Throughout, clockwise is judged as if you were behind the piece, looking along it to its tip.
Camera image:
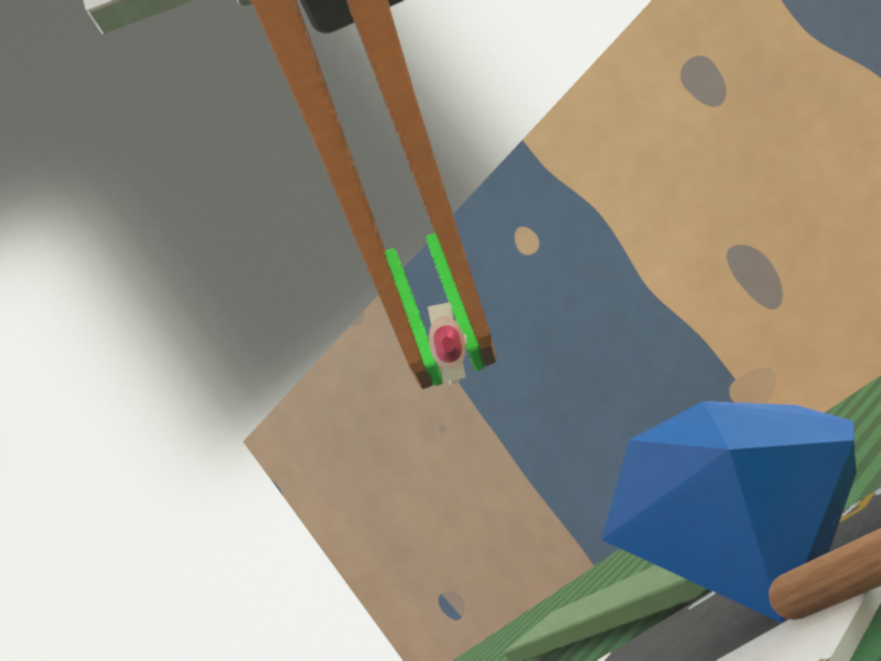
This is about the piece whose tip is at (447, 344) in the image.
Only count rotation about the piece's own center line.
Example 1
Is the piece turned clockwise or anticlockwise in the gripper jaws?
anticlockwise
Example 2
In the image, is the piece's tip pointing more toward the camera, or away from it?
toward
